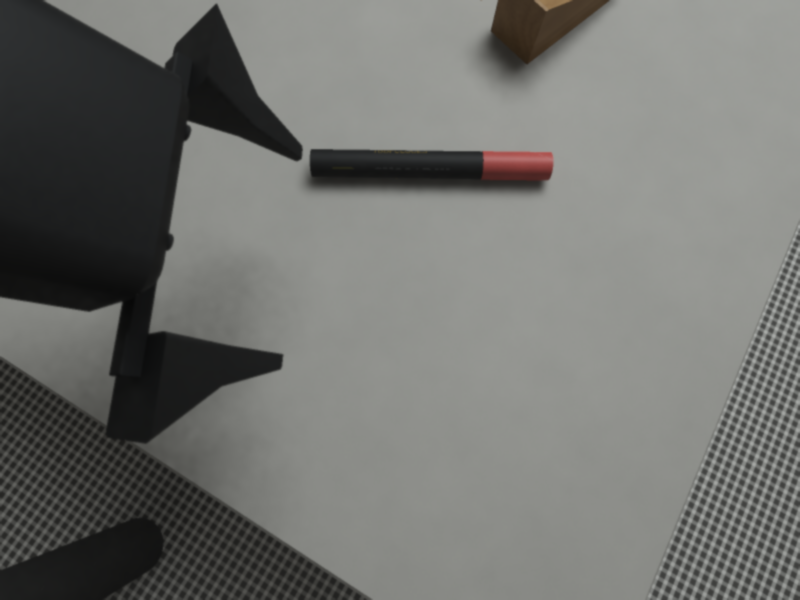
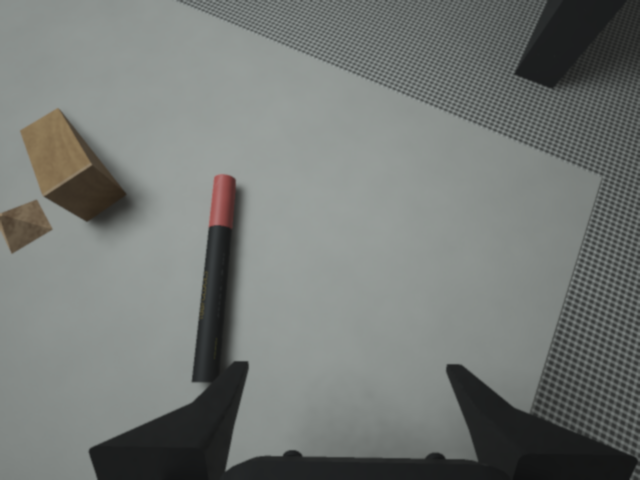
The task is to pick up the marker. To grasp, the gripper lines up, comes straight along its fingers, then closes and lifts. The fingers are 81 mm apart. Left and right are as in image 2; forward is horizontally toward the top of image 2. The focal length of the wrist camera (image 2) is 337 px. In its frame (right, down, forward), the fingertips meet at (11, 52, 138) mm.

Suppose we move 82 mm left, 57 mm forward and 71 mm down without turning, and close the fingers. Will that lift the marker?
Yes
